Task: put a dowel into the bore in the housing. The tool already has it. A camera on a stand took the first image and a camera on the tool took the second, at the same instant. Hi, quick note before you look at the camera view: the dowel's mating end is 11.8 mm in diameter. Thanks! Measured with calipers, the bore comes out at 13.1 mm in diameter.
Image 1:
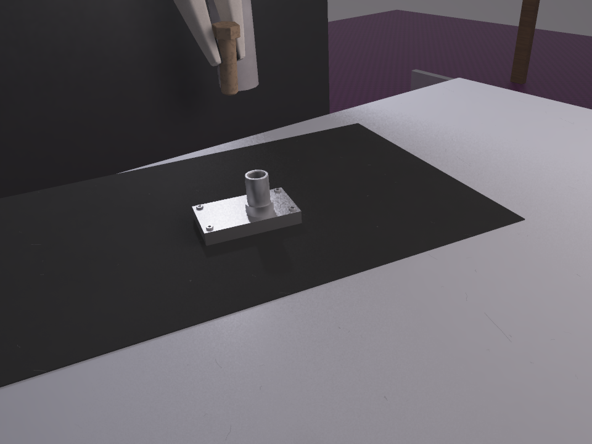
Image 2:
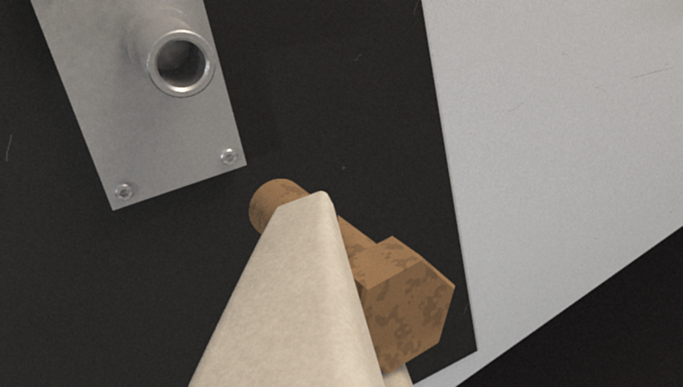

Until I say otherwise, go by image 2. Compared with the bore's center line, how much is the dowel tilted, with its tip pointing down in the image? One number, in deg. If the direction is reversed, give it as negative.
3
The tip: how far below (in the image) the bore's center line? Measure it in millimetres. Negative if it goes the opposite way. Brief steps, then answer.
Tip at (274, 204), bore at (182, 64)
Gap along the axis ≈ 66.2 mm
Pushed straight in, it lands at (199, 110)
Its miss has a component of 46.9 px down in the image
Scale that way ≈ 3.55 px/mm
Offset = 46.9 / 3.55 = 13.2 mm
So: 13.2
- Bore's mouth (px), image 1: (256, 174)
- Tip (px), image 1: (229, 93)
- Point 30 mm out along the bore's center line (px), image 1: (252, 138)
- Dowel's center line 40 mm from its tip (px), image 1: (226, 34)
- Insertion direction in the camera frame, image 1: [0.05, 0.86, 0.51]
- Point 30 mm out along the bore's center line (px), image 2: (208, 93)
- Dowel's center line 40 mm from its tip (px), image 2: (380, 296)
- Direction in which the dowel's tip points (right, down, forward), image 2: [-0.48, -0.32, 0.82]
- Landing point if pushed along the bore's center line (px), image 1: (239, 178)
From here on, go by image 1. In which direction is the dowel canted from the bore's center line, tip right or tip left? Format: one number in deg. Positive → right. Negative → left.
-3
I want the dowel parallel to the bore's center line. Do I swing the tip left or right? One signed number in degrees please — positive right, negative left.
3
